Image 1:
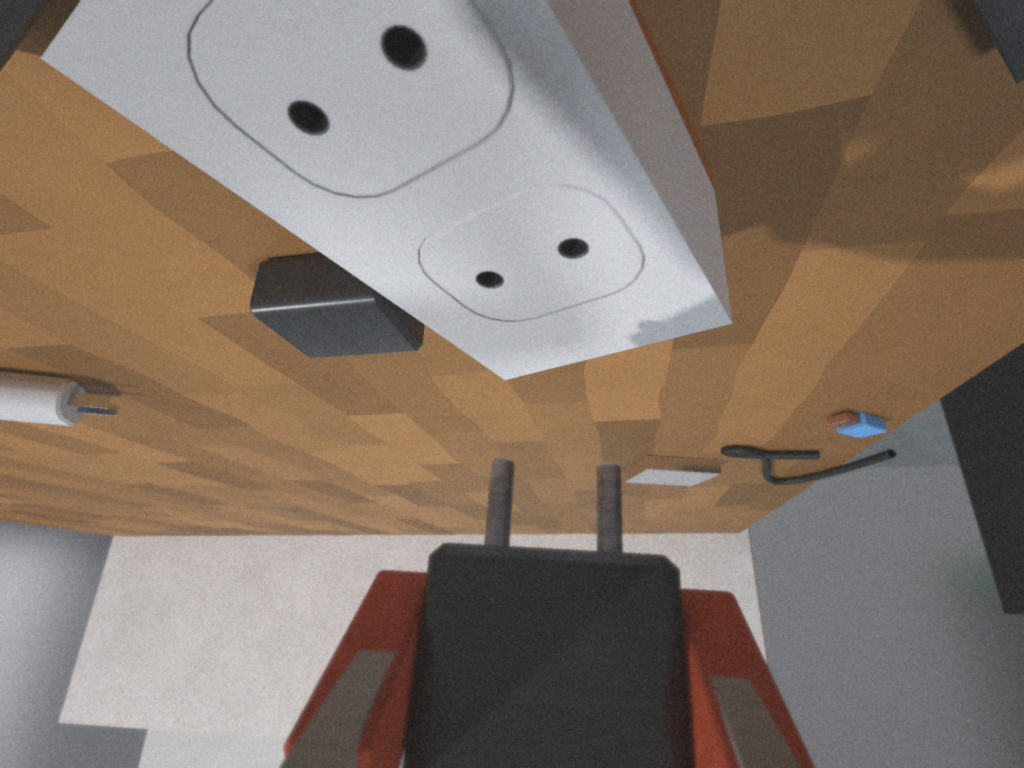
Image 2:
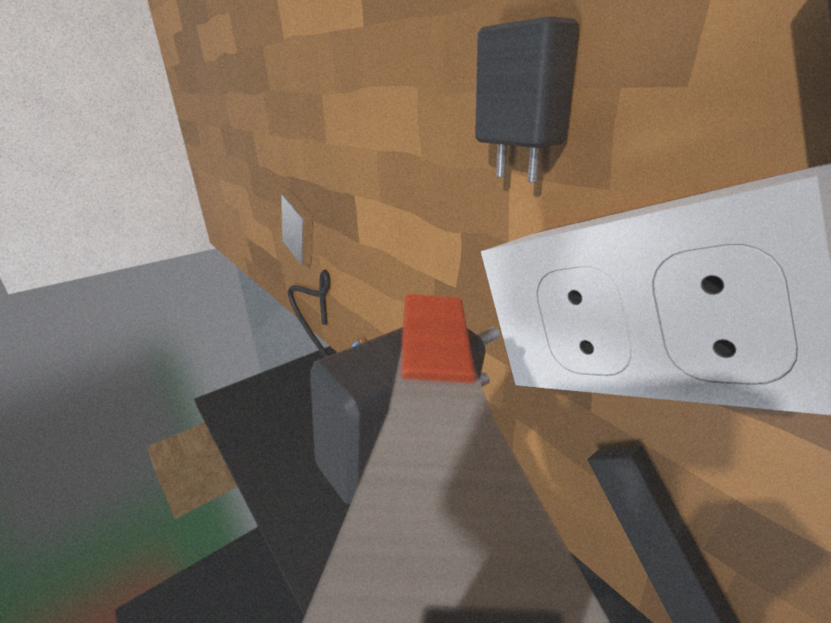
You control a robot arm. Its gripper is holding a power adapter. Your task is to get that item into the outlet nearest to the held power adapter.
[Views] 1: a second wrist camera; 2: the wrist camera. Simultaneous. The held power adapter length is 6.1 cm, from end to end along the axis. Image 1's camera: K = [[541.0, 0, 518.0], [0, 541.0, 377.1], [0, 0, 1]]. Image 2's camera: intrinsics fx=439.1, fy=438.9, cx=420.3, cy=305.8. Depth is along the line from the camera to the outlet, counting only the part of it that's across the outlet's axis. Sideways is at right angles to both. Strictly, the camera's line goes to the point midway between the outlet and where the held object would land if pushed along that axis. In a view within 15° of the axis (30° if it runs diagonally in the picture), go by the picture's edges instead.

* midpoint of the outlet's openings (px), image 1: (529, 265)
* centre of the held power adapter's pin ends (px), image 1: (555, 462)
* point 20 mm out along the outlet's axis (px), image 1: (523, 356)
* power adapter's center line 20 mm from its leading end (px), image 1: (551, 580)
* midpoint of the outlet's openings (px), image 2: (580, 322)
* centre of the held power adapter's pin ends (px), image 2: (490, 355)
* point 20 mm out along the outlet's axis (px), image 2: (549, 341)
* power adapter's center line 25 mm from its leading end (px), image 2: (435, 384)
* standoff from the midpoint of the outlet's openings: 35 mm
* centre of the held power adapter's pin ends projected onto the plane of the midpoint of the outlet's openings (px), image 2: (549, 322)
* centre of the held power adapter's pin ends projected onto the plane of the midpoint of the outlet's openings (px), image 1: (561, 300)

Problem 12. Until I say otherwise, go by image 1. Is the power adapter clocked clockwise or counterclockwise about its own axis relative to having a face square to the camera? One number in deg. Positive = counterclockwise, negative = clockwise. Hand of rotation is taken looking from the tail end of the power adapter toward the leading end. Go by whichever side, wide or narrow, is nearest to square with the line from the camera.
0.0

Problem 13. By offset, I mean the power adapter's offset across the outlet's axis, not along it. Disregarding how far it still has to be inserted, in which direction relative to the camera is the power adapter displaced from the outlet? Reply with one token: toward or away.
away

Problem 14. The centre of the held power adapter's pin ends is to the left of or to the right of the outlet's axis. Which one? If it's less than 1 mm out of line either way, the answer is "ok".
right

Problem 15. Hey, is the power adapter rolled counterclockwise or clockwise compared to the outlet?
clockwise

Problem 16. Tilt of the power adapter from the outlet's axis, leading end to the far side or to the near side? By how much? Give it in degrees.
2.2° to the near side

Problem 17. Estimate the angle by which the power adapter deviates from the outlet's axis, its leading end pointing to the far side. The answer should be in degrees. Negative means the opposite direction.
-2.2

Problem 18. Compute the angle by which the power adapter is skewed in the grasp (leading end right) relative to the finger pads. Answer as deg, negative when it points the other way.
-0.1
